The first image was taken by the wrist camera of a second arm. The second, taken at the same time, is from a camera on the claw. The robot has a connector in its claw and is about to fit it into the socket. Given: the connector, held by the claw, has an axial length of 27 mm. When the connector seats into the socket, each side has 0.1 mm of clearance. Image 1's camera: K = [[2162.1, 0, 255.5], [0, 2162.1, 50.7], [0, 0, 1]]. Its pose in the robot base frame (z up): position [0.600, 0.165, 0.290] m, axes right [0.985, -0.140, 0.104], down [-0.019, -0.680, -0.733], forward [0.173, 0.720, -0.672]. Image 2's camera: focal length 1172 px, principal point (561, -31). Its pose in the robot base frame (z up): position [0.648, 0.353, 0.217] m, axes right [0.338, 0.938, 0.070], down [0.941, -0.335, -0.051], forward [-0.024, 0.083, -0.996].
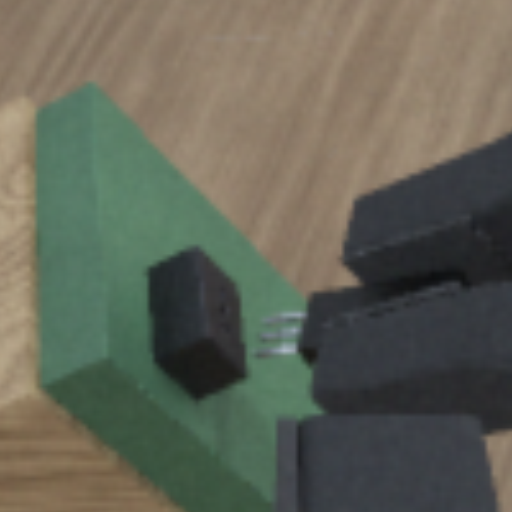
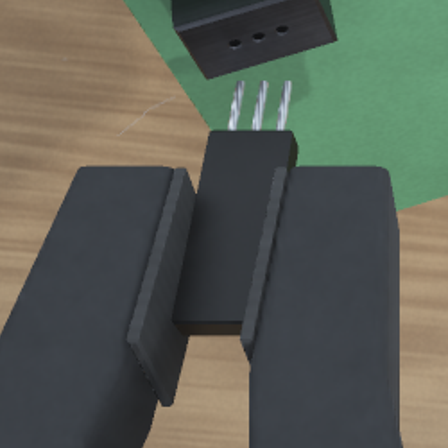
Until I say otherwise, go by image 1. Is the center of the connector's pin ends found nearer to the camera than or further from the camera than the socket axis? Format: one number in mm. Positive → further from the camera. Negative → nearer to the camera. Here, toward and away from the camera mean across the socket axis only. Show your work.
Image 1: tip at (260, 338), socket at (223, 309)
Image 2: tip at (264, 83), socket at (258, 37)
Let g be the gap along the axis, d the offset away from image 1's camera, and s the offset downward in image 1
s ≈ 5.0 mm
In image 1 it looks 2.6 mm out along the axis: 0.93 g + 0.37 d = 2.6
In image 2 it looks -0.1 mm across the axis (right is positive): 0.83 d - 0.55 s = -0.1
Solving: g = 1.5 mm, d = 3.2 mm
=> 3.2
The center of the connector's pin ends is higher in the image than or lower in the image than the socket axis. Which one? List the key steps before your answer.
Tip at (260, 338), socket at (223, 309)
Gap along the axis ≈ 1.6 mm
Pushed straight in, it lands at (249, 343)
Its miss has a component of 41.2 px toward the bottom of the picture
Scale that way ≈ 8.31 px/mm
Offset = 41.2 / 8.31 = 5.0 mm
=> lower
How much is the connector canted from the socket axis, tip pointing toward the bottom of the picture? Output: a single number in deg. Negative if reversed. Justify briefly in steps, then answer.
Tip at (260, 338)
10 mm back along its center line: (333, 326)
If it were straight, that would be at (331, 305)
The difference has a component of 19.6 px toward the bottom of the picture
At about 8.43 px/mm, that's 19.6 / 8.43 = 2.3 mm
Its back end leans asin(2.3 / 10) = 13° that way, so its tip points toward the top of the picture
=> -13
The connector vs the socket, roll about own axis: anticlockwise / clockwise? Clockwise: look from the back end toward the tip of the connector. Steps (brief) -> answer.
Across its tip, its midline runs from (255, 357) to (265, 318)
Matched to the socket, that would run from (257, 359) to (264, 317)
So it's rolled about 7° clockwise
=> clockwise
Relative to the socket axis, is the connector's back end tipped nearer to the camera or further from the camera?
nearer
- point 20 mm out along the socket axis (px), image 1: (367, 242)
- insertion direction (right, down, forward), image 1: [-0.85, 0.43, 0.30]
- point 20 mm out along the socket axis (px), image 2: (281, 199)
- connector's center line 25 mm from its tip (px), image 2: (224, 309)
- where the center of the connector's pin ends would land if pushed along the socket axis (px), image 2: (262, 71)
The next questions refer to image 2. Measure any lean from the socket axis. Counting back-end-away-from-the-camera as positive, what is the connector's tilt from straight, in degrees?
6 degrees
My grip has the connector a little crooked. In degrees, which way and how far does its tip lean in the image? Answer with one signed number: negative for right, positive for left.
-15°
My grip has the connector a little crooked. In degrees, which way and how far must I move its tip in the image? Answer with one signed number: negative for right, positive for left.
15°
